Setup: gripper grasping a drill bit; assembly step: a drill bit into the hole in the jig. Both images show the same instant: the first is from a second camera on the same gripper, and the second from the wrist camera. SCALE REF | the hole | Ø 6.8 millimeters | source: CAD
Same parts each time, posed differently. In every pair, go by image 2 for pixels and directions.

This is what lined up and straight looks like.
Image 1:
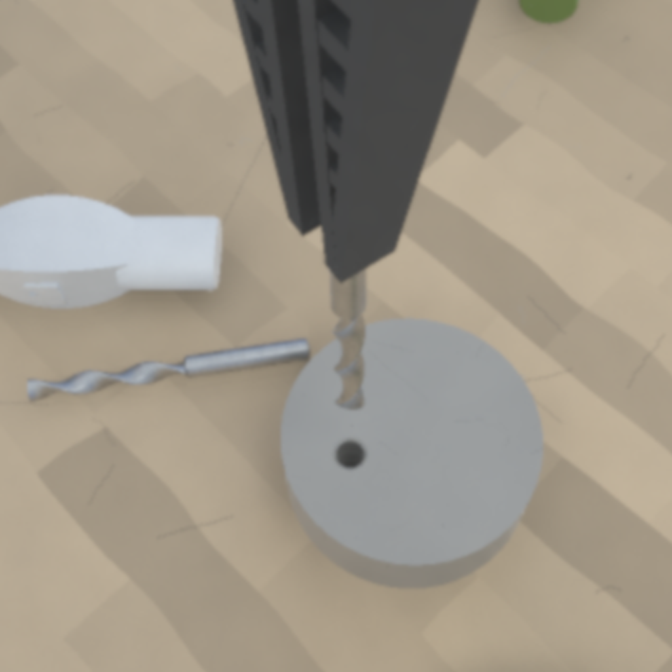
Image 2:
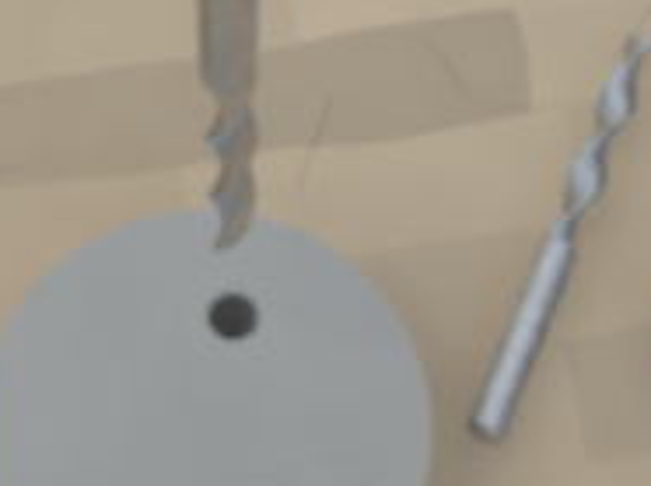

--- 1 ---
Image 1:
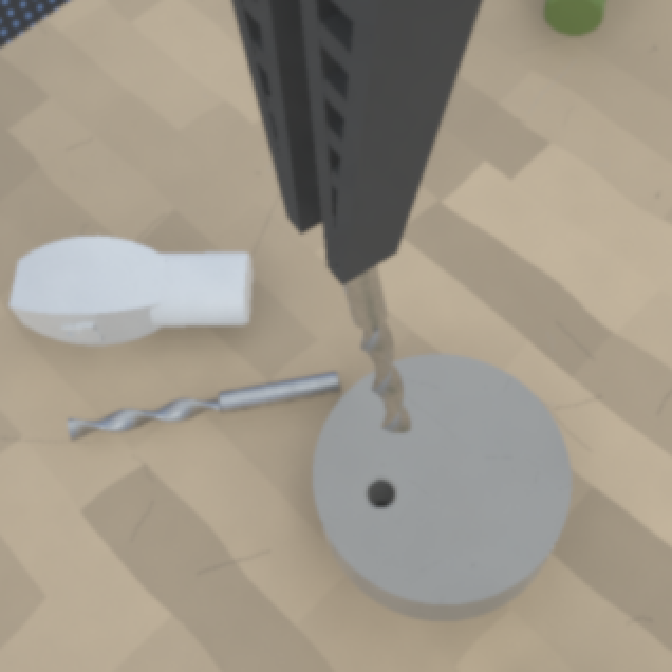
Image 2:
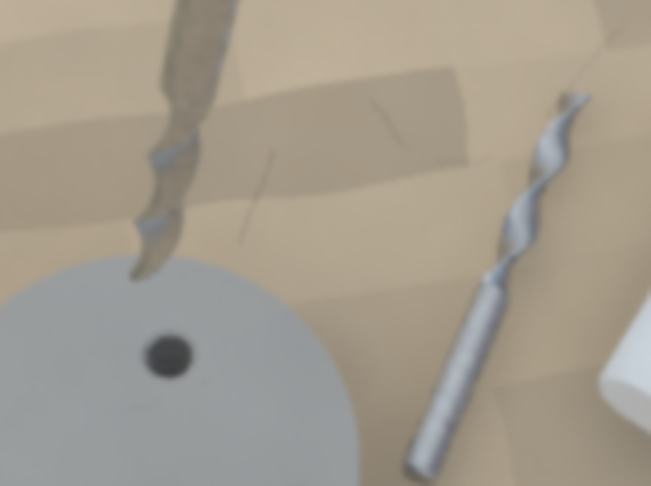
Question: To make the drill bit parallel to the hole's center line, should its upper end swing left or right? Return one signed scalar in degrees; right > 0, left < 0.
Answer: -8.6

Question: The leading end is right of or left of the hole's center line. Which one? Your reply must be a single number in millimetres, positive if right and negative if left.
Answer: -1.5

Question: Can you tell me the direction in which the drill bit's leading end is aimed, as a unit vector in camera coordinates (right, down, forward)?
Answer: [-0.15, 0.58, 0.80]

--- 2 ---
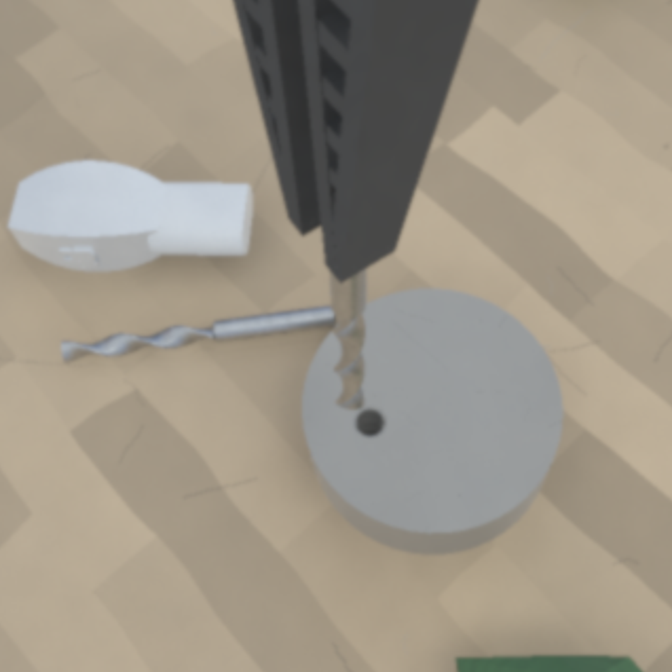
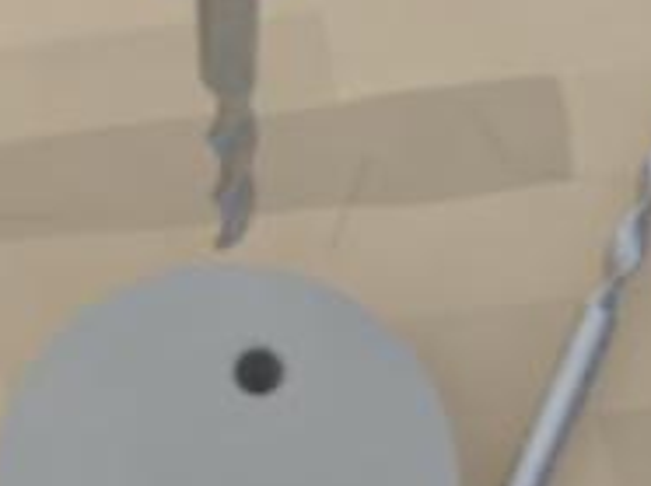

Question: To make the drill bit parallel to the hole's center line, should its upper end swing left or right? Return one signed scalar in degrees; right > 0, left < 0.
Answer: -0.6

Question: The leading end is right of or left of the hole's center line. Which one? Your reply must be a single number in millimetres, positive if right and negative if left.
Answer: -3.0

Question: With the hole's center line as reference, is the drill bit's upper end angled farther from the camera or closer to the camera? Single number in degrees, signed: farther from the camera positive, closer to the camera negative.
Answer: -3.7

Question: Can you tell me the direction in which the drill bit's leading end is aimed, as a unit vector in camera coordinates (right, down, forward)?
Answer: [0.00, 0.52, 0.85]
